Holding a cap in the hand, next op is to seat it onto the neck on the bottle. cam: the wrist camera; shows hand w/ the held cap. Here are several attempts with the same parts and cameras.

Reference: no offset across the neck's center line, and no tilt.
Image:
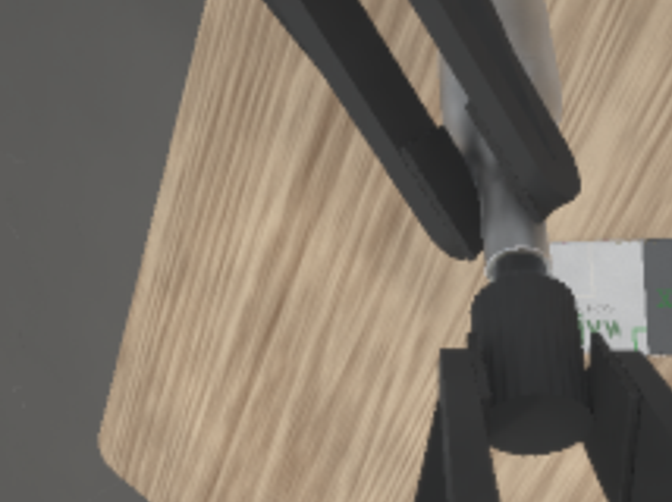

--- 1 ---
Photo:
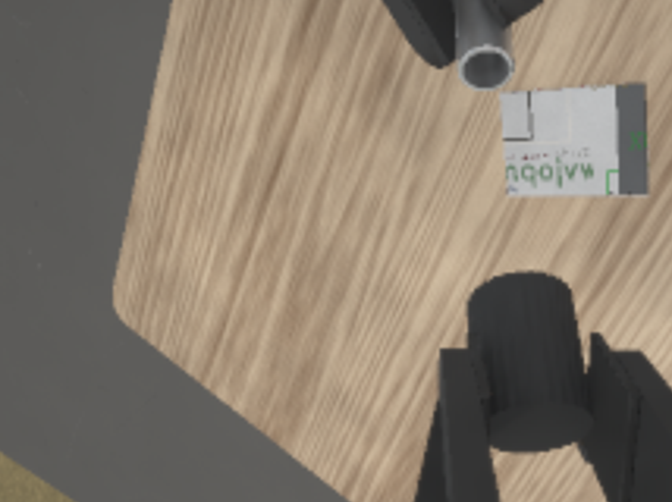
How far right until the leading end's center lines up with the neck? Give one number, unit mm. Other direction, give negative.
-3
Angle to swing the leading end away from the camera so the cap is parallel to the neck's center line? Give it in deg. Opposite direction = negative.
0
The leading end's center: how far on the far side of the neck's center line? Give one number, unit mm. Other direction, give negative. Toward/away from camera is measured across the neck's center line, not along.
1

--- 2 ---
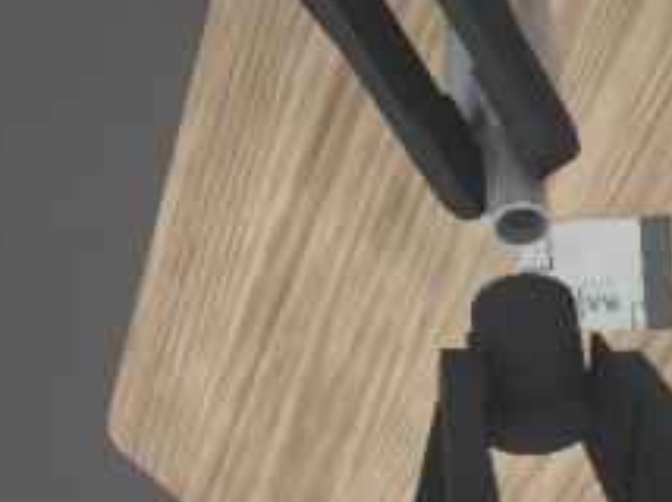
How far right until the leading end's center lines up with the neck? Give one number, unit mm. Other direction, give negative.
1
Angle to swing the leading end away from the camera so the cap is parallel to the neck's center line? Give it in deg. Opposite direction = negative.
0
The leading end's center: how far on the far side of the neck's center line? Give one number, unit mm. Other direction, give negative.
-2

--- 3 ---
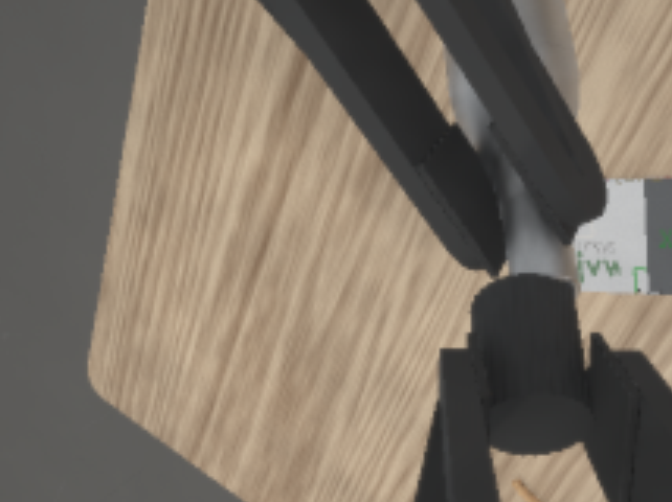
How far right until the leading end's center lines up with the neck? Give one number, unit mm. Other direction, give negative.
4
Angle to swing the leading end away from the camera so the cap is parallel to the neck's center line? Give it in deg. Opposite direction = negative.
-10
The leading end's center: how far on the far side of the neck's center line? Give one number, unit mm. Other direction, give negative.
0
